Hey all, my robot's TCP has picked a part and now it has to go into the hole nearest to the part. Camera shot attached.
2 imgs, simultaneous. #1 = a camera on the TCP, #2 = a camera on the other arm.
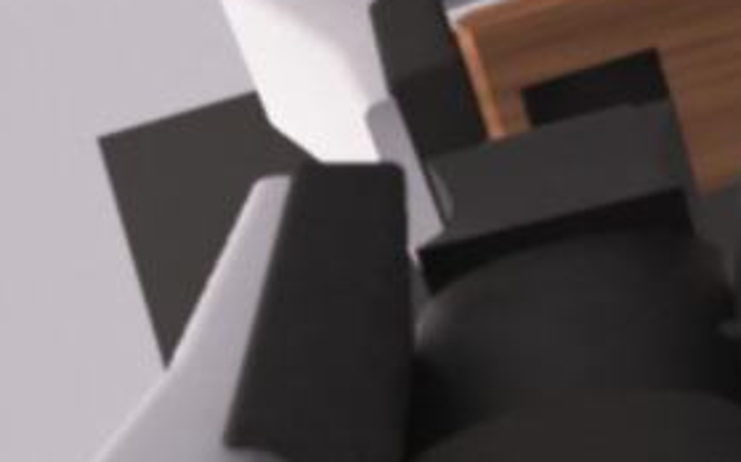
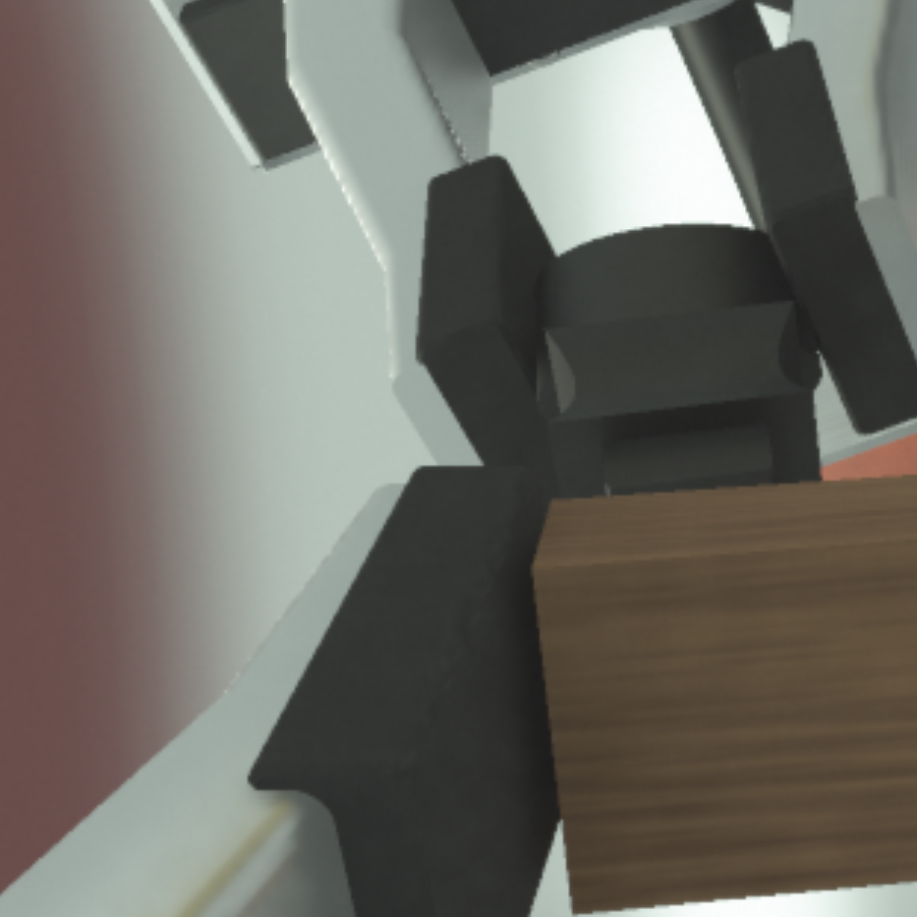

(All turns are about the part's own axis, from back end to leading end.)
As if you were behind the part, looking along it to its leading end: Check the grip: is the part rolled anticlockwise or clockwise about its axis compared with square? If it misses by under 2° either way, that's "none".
Anticlockwise

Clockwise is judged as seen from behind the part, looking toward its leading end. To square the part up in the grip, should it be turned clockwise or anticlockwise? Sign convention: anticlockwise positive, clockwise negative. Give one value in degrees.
-16

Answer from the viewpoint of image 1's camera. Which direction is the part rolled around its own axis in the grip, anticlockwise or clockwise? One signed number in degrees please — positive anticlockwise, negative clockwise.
16

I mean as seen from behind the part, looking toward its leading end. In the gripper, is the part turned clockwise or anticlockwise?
Anticlockwise
